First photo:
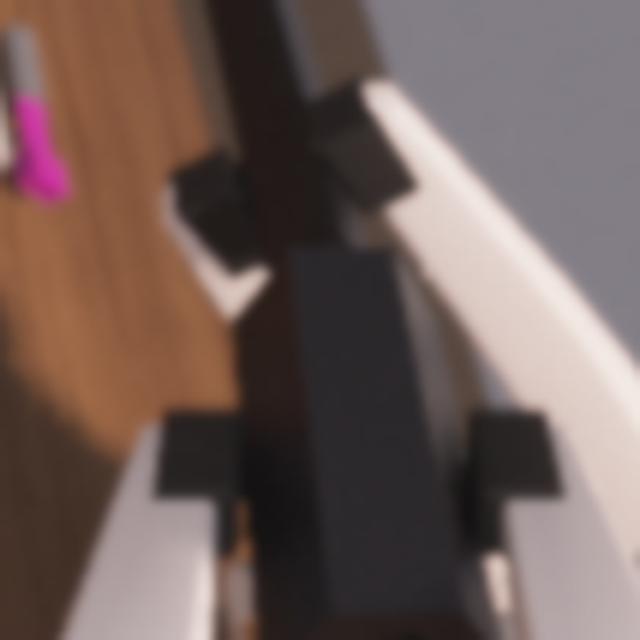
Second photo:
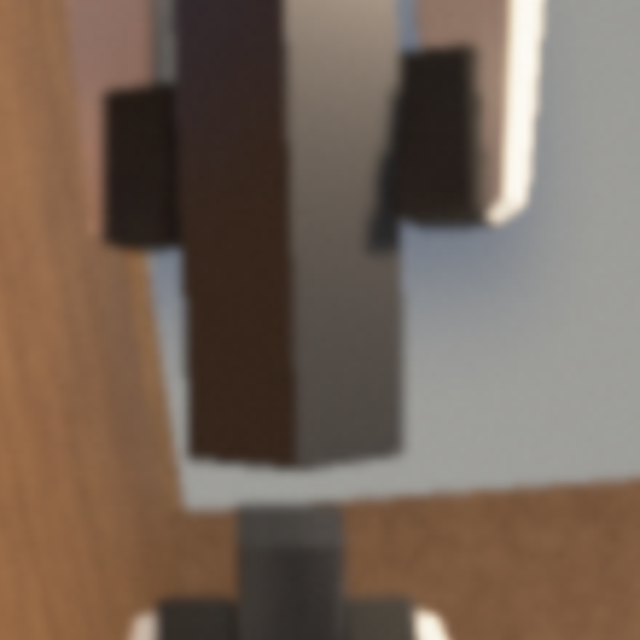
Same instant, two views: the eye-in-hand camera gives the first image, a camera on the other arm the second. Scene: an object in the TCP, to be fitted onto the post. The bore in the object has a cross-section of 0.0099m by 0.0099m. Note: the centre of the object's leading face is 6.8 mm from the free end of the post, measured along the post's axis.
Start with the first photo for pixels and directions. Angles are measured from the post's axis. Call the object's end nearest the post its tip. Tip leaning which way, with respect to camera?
Away from the camera.
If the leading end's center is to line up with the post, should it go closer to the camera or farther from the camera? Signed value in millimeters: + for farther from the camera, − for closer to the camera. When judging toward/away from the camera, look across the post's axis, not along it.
1
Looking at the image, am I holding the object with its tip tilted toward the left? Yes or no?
No
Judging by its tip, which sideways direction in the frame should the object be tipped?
Left
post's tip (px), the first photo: (322, 280)
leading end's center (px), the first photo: (333, 318)
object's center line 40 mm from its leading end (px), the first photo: (378, 622)
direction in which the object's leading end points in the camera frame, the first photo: [-0.08, -0.62, 0.78]
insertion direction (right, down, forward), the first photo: [-0.17, -0.71, 0.68]
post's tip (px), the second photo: (289, 523)
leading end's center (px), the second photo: (295, 446)
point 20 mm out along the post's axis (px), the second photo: (292, 306)
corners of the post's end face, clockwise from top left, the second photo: (236, 503), (340, 503), (346, 545), (236, 545)
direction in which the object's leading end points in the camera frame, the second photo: [0.03, 0.98, 0.21]
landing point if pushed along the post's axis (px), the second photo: (294, 518)
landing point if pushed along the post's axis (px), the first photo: (320, 271)
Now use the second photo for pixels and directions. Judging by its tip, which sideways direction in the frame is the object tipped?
Right
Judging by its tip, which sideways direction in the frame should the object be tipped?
Left
